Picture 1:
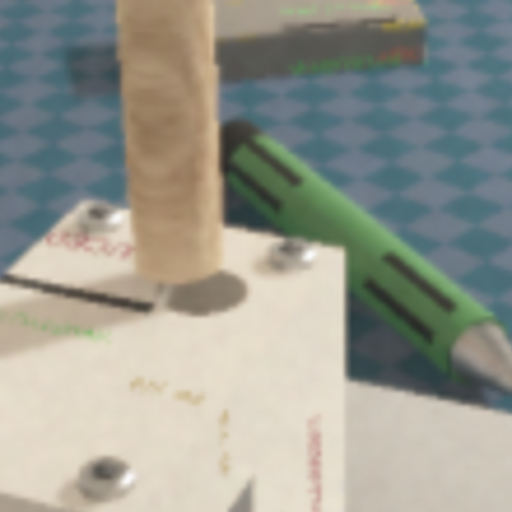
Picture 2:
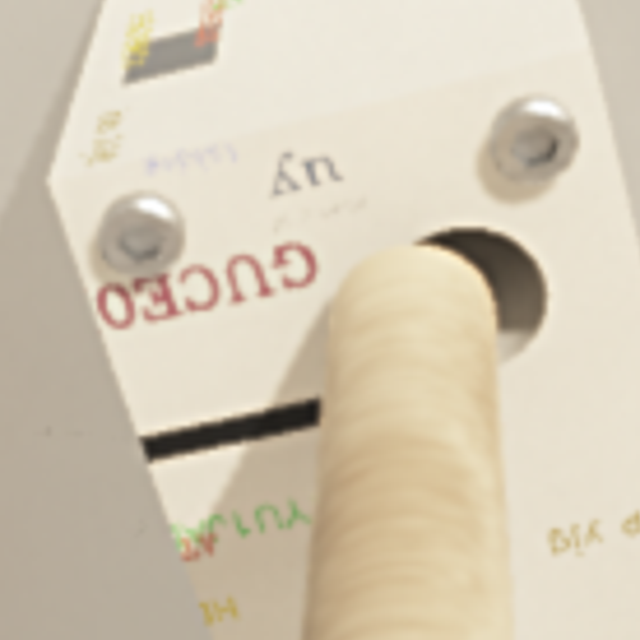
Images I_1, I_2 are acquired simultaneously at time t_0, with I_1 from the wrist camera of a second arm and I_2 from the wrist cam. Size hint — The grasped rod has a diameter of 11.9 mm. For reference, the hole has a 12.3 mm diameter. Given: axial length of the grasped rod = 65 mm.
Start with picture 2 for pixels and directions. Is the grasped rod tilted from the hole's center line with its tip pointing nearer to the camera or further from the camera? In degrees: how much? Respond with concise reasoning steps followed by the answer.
If it were straight, the grasped rod would be seen about 28° from end-on
It's seen about 27° from end-on
Its rear end leans 28 - 27 = 1° nearer to the camera, so its tip points further from the camera
Answer: further, 1 degree
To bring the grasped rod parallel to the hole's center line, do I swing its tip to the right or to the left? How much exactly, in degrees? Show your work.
Tip at [412, 318]
30 mm back along its center line: [409, 544]
If it were straight, that would be at [425, 553]
The difference has a component of 15.3 px to the left
At about 16.81 px/mm, that's 15.3 / 16.81 = 0.9 mm
Its rear end leans asin(0.9 / 30) = 2° that way, so its tip points to the right
Answer: left, 2 degrees
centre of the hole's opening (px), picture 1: [201, 291]
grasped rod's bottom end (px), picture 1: [178, 262]
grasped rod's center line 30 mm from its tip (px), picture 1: [166, 47]
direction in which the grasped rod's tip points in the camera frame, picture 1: [-0.01, 0.87, 0.49]
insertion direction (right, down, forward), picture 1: [-0.02, 0.85, 0.52]
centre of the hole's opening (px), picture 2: [465, 301]
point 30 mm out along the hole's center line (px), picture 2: [488, 527]
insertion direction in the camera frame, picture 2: [0.04, -0.26, 0.97]
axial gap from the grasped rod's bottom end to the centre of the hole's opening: 3.0 mm
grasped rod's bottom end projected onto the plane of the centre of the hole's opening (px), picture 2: [411, 299]
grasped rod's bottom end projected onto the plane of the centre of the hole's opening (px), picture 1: [179, 282]
